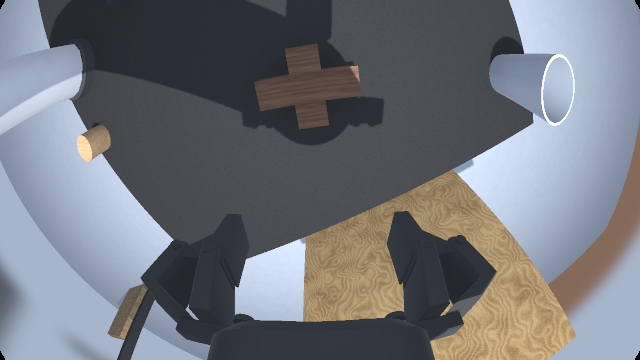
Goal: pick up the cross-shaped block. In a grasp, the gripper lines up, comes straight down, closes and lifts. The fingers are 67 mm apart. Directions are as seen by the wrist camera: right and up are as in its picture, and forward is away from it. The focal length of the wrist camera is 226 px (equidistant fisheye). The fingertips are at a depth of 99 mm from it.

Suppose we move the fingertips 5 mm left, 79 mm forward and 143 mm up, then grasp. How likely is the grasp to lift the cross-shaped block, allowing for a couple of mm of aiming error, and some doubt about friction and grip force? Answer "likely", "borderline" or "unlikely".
likely

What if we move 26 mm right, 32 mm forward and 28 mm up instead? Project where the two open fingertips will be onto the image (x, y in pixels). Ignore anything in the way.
(304, 172) and (413, 171)

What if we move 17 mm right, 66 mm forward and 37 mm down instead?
(297, 259) and (383, 256)

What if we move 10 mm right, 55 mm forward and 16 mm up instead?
(284, 190) and (380, 189)

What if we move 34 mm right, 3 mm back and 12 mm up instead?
(318, 207) and (455, 201)
